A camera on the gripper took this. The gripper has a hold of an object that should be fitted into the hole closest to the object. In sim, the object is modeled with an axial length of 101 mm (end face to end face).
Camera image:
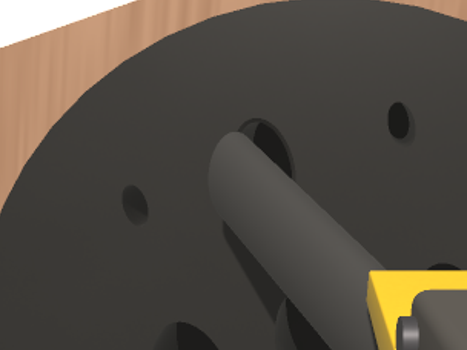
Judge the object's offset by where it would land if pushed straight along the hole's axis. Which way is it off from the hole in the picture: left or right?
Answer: Left

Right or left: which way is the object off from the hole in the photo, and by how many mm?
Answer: Left, 5.2 mm

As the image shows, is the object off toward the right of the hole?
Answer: No

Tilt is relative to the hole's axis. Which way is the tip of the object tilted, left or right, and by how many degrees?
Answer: Left, 27 degrees

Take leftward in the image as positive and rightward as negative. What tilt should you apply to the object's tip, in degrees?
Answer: -27°

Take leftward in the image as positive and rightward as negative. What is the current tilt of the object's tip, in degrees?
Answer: 27°

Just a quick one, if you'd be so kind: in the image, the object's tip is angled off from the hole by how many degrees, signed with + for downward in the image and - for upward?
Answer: -16°

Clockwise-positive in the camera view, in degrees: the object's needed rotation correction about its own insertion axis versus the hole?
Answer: -15°

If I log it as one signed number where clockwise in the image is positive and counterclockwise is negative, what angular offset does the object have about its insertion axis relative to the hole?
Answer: 15°

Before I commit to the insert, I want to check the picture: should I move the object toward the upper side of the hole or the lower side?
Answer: Move it toward the upper side in the picture.
